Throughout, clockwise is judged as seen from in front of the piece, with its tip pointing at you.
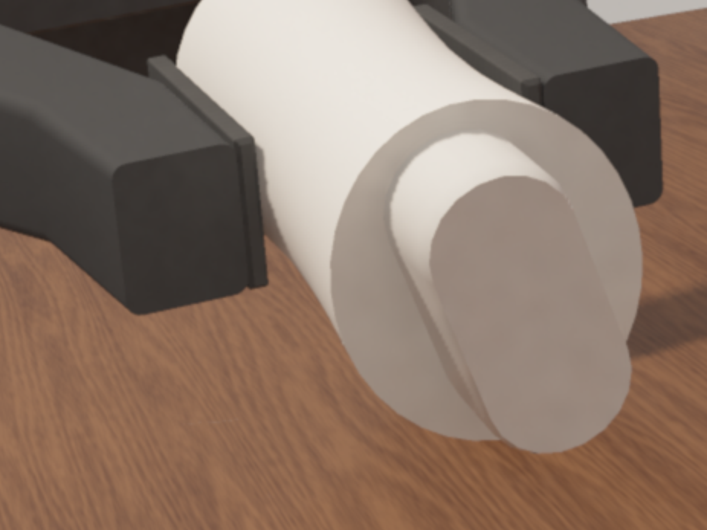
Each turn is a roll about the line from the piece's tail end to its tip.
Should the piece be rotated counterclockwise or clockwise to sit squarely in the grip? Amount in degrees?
17.7° clockwise
